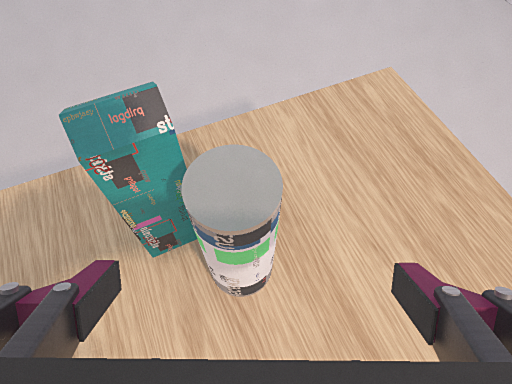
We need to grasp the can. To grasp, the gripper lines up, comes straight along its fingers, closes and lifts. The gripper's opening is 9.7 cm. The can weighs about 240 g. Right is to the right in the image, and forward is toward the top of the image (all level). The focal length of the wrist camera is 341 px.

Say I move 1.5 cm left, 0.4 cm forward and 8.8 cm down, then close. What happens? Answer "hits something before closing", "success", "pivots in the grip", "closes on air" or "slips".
closes on air

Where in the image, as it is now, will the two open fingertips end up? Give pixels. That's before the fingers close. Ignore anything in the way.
[148, 313] and [313, 314]

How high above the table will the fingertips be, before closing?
7.8 cm
